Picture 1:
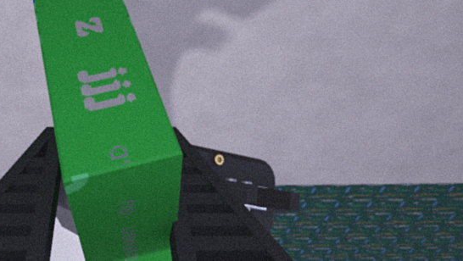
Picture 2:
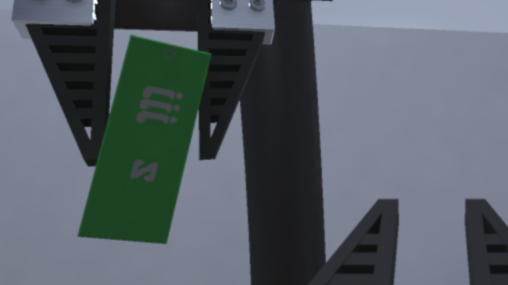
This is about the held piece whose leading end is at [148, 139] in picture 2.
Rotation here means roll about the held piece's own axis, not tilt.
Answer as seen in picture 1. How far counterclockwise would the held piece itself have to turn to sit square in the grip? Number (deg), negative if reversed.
-12.8
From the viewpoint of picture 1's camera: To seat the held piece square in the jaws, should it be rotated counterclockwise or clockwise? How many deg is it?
Clockwise, 12.8 degrees
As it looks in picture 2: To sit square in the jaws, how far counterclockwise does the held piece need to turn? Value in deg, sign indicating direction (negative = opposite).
12.8
